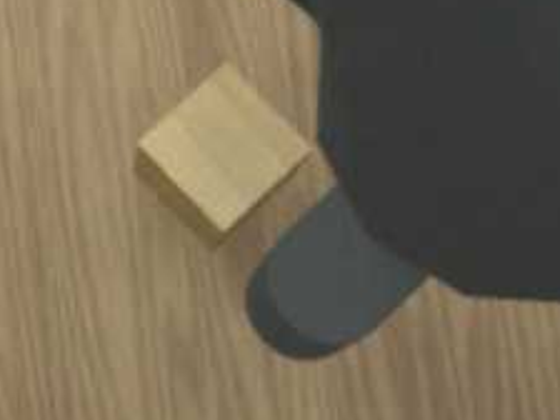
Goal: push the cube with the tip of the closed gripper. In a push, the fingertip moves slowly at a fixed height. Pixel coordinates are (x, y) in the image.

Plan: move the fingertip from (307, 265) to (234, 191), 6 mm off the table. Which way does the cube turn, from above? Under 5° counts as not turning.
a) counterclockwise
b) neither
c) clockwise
b
